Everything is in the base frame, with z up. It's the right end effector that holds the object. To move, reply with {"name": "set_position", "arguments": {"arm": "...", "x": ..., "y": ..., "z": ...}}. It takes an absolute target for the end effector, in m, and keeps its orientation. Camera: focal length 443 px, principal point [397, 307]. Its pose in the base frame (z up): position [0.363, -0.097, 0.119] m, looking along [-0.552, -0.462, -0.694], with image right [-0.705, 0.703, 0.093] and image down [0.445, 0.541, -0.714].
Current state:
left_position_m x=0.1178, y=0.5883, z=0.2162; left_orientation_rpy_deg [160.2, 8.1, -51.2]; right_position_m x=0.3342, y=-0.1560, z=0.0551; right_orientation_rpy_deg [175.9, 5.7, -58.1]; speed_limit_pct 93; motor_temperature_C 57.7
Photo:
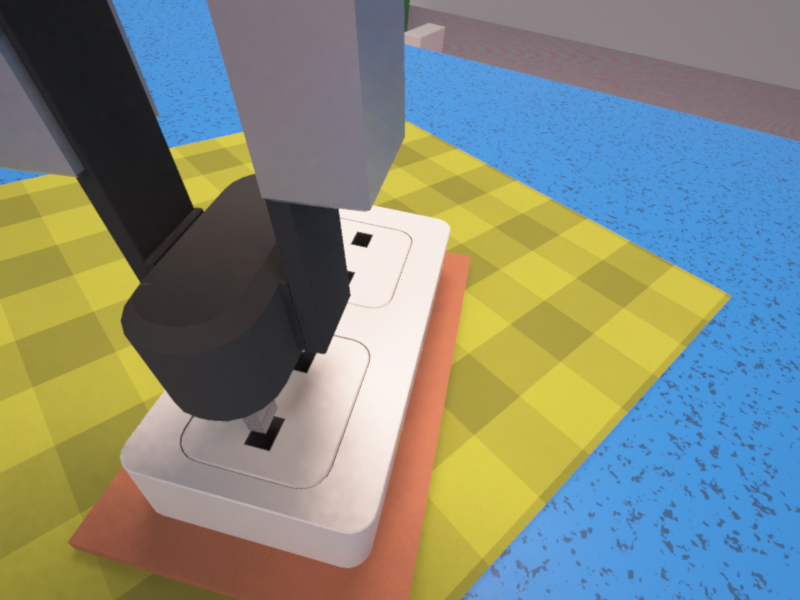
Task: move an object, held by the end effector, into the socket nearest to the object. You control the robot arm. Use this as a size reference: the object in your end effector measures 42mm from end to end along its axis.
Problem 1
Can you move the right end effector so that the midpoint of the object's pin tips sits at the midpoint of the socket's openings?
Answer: {"name": "set_position", "arguments": {"arm": "right", "x": 0.3344, "y": -0.1563, "z": 0.0493}}
